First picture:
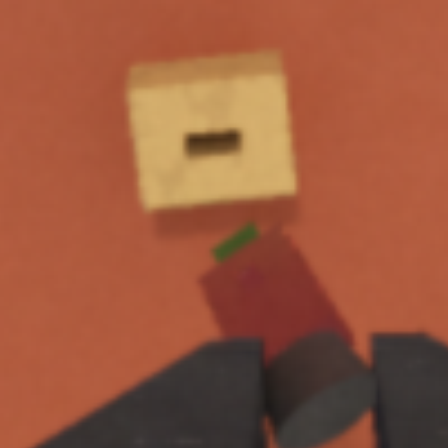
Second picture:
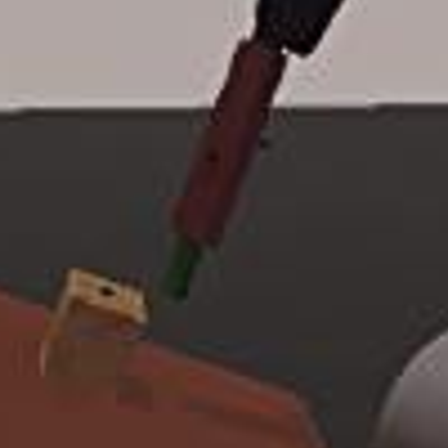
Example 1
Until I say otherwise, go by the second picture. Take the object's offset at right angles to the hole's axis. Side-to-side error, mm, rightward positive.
8 mm

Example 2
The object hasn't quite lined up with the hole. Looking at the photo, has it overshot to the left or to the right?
It has overshot to the right.

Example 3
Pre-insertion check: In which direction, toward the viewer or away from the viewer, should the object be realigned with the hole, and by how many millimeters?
Toward the viewer, 2 mm

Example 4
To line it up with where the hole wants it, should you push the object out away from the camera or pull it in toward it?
Pull in

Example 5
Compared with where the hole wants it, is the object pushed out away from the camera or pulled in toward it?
Pushed out

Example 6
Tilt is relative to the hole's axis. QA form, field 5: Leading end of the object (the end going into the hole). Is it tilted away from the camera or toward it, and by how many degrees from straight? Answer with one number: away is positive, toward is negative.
-6°

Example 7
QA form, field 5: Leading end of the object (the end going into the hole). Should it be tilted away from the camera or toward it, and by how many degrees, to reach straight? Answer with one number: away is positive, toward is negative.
6°
